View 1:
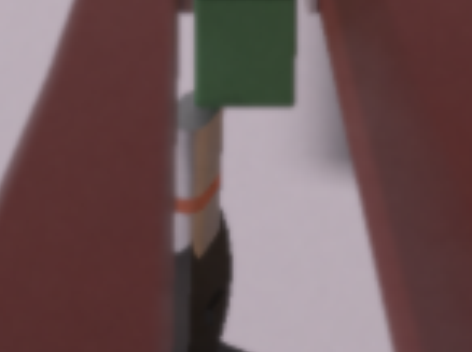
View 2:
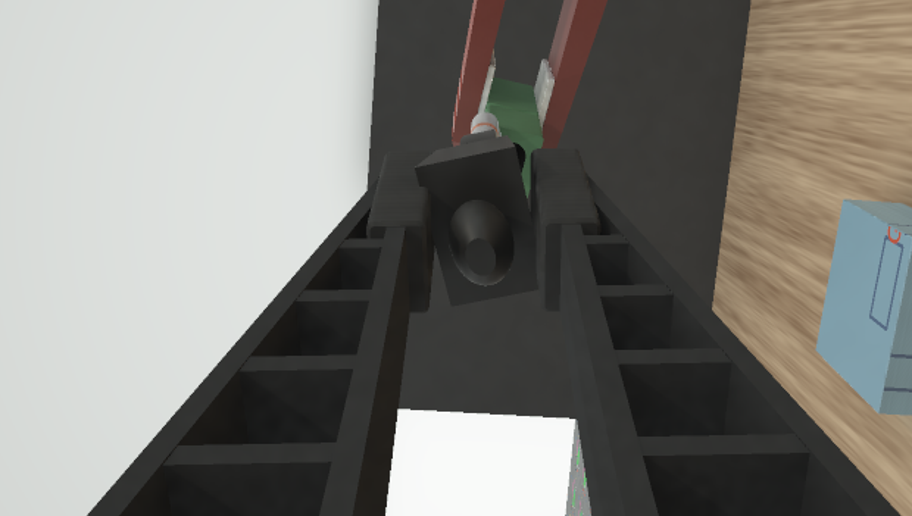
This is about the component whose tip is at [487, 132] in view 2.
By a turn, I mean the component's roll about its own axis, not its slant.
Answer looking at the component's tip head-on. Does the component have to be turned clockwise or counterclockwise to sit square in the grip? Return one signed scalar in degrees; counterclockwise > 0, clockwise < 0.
12
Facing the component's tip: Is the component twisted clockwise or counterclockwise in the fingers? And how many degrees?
12° clockwise
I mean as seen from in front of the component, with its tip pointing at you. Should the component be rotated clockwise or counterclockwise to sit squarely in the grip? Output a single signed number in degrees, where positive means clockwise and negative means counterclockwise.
-12
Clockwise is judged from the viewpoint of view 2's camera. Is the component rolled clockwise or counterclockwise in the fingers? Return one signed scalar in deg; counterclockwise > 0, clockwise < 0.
12
